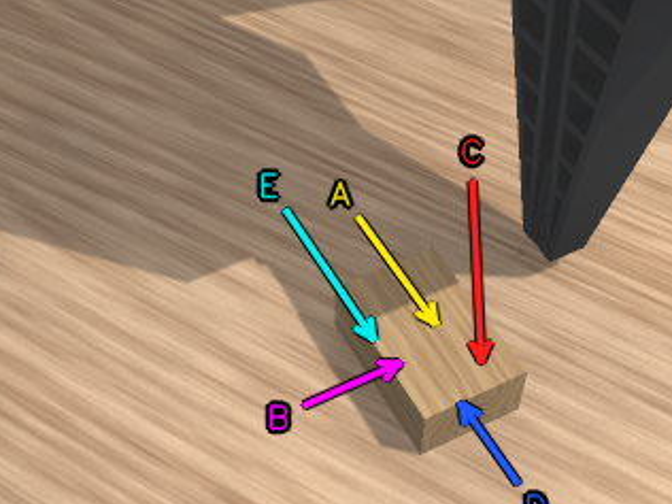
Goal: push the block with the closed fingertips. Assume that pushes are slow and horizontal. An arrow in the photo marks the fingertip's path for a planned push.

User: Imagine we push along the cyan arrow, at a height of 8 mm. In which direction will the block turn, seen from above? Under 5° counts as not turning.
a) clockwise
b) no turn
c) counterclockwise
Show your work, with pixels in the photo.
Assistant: The push goes from [286, 210] to [373, 338].
In the photo, it goes mostly down.
The center of mass is at [426, 347]. Projected to the push's height, it's at [427, 343].
The push's line passes left of the center of mass.
Pushing down, left of the center of mass, turns it counterclockwise.
Answer: c
